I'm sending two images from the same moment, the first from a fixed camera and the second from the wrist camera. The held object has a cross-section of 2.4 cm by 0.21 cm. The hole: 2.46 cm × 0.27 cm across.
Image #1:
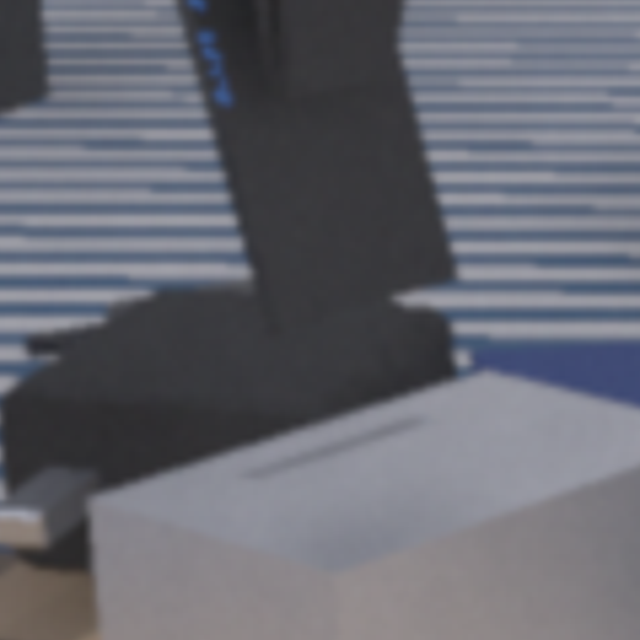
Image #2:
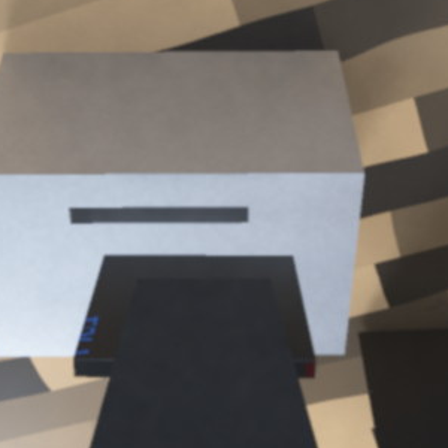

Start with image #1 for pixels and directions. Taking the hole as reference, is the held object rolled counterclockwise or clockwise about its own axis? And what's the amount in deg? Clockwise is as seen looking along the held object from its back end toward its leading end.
0 degrees

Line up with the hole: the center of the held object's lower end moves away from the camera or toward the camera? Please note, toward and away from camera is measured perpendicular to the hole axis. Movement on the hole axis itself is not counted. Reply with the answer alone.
toward

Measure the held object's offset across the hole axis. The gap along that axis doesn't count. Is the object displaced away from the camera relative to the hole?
Yes

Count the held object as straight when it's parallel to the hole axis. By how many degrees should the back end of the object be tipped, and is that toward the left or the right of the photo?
12°, toward the right.

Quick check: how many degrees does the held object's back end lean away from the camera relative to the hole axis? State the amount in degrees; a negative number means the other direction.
+13

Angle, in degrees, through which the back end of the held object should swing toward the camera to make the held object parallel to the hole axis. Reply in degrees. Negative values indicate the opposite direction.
+13

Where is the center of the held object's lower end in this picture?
(365, 307)

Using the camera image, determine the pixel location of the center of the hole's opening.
(339, 446)

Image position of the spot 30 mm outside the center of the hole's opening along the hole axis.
(323, 132)

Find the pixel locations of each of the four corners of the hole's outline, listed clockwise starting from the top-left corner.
(236, 474), (419, 415), (438, 420), (255, 480)

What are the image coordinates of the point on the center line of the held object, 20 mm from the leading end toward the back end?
(309, 97)

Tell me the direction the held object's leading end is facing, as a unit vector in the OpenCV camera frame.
[0.24, 0.93, 0.27]

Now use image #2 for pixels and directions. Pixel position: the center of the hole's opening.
(159, 215)

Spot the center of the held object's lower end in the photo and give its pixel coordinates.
(198, 262)

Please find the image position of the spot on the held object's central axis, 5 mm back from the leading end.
(198, 275)

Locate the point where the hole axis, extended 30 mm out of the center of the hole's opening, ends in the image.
(150, 362)

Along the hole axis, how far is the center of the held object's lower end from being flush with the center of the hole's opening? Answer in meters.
0.0123 m

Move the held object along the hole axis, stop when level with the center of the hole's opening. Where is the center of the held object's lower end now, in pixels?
(198, 208)

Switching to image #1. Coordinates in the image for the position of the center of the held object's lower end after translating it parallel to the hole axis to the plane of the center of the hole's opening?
(372, 431)

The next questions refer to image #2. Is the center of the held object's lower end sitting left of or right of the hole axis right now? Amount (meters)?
right, 0.0054 m

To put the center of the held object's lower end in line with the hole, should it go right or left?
left
